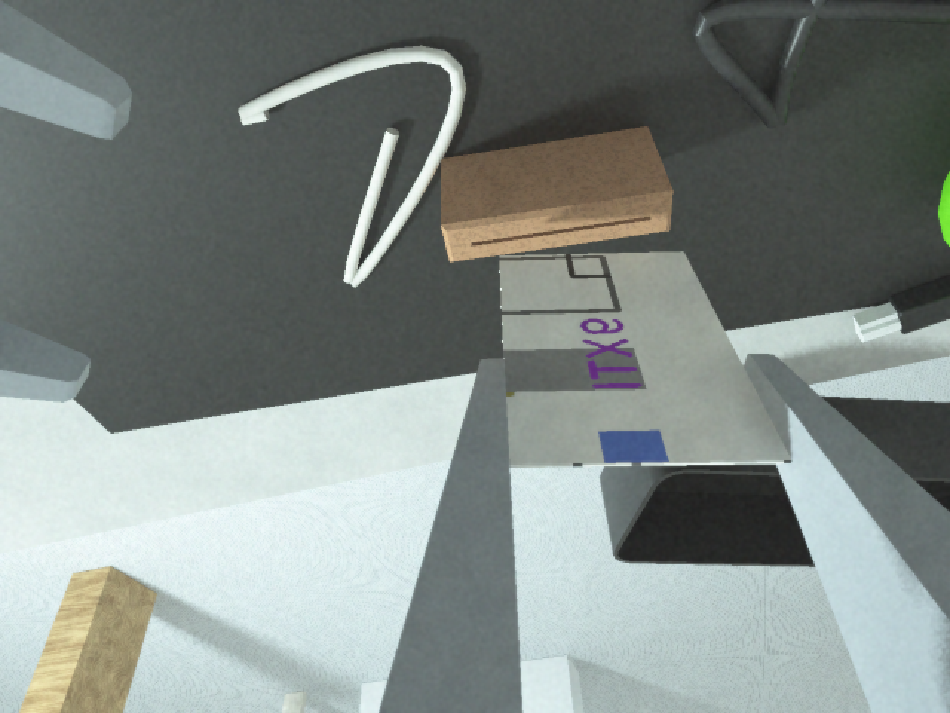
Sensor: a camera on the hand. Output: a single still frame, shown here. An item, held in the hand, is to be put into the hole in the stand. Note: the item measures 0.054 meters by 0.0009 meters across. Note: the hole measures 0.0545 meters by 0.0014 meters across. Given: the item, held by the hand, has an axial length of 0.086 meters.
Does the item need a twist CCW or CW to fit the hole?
It needs a 7° twist CCW.
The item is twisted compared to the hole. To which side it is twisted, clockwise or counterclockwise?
Clockwise
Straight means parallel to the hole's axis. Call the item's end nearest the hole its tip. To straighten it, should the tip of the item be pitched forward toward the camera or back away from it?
The tip should be pitched forward toward the camera.
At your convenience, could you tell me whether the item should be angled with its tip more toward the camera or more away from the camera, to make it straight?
Toward
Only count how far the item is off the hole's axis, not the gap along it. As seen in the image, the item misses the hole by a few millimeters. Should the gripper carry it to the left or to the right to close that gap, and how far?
To the left, 7 mm
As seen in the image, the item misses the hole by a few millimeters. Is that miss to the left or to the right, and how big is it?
To the right, 7 mm
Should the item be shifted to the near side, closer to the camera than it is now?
Yes
